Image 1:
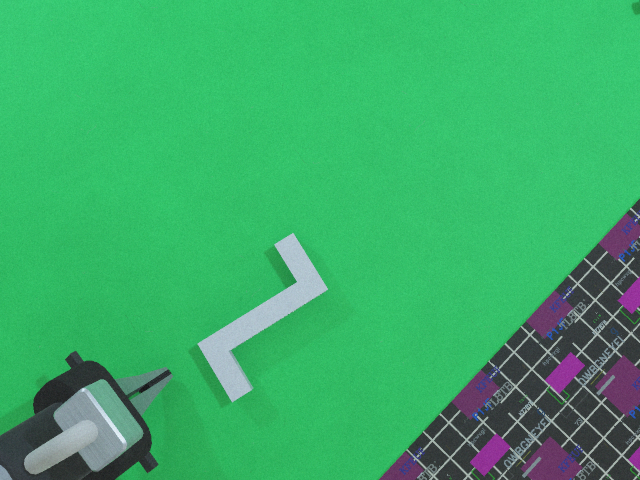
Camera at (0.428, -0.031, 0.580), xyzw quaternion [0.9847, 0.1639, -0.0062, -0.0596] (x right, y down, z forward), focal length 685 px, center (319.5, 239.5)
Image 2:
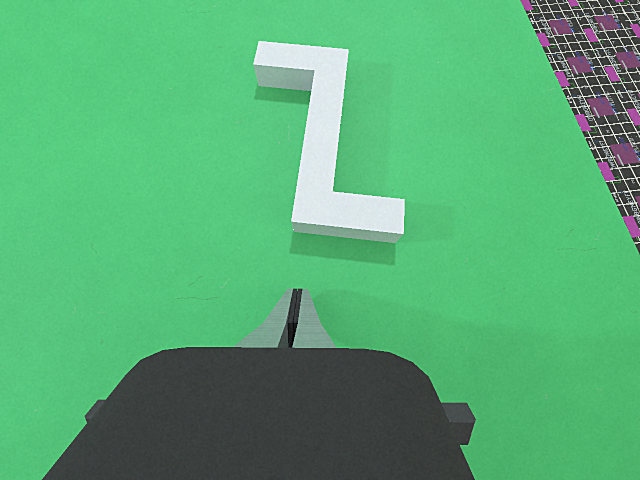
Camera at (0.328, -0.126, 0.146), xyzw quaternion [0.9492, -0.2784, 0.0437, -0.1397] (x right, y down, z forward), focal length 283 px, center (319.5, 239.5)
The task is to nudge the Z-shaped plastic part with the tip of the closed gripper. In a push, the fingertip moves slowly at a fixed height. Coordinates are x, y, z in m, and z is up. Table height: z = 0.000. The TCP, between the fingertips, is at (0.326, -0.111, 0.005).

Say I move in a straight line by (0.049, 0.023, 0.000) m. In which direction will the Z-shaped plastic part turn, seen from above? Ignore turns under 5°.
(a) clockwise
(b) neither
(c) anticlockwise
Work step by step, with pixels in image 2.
The push goes from (298, 301) to (353, 214).
In image 2, it goes mostly up.
The center of mass is at (322, 135).
The push's line passes right of the center of mass.
Pushing up, right of the center of mass, turns it counterclockwise.
Answer: c

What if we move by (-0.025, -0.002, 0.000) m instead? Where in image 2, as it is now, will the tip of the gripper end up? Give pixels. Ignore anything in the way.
(254, 333)
